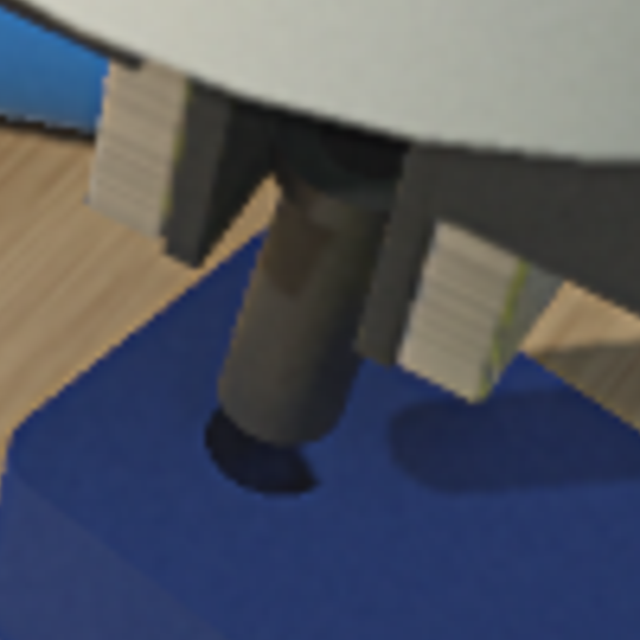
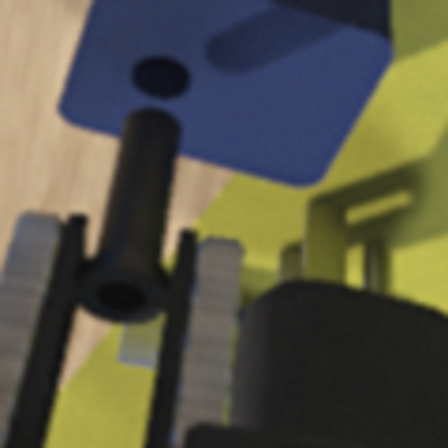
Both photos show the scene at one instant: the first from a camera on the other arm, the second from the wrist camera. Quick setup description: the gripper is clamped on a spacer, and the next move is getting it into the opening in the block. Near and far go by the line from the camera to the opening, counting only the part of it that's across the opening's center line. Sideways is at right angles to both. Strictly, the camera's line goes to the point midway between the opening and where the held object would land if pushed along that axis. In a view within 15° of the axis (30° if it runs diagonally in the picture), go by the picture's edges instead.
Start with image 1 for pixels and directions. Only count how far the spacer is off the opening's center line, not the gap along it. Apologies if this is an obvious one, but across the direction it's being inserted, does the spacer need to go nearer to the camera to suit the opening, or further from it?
further

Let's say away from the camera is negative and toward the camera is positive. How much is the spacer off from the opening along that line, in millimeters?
+1.6 mm

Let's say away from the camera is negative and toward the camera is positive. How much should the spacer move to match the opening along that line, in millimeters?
-1.6 mm
